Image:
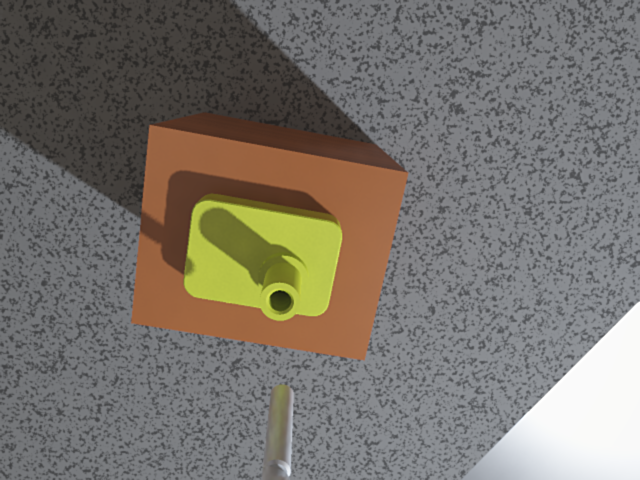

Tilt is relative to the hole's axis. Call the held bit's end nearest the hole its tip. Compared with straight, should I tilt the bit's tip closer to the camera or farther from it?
Farther from the camera.
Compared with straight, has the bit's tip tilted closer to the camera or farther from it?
Closer to the camera.
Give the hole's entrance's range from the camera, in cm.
13.6 cm
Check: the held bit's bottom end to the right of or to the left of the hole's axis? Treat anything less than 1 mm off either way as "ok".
right
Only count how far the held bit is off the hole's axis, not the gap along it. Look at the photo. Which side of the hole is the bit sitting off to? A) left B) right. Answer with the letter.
B
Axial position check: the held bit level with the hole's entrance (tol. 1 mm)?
no
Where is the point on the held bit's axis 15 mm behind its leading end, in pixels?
(279, 433)
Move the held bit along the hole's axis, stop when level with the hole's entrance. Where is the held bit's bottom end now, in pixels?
(284, 370)
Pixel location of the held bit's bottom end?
(282, 392)
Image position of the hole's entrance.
(279, 301)
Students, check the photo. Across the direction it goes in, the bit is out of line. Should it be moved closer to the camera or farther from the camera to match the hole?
Closer
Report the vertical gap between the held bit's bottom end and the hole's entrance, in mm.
10.6
